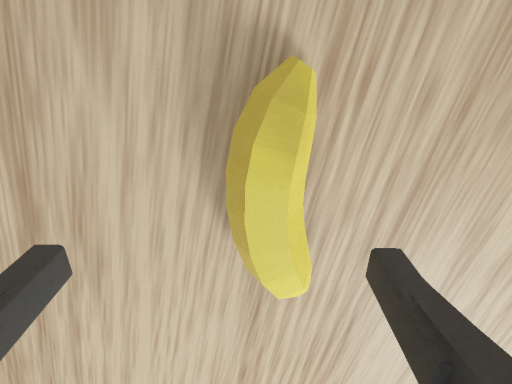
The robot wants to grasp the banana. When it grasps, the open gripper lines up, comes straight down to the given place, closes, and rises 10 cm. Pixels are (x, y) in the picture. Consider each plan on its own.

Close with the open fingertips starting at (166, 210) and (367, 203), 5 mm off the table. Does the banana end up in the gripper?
Yes

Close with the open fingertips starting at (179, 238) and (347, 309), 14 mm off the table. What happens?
It slips out of the fingers as they lift.

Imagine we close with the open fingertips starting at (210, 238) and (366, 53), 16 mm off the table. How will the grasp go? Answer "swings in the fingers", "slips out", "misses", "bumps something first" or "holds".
slips out

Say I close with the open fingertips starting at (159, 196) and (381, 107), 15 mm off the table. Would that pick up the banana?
No.

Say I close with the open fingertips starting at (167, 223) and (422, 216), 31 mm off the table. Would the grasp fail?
Yes

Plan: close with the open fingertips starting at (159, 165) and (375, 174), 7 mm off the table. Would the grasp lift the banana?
Yes
